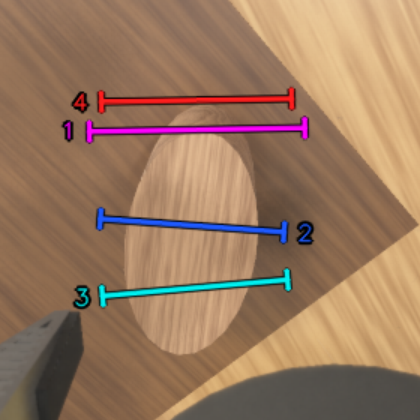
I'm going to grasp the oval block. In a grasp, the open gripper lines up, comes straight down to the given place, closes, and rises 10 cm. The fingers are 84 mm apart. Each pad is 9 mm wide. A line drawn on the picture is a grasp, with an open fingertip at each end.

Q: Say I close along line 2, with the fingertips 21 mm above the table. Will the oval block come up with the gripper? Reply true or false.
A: true
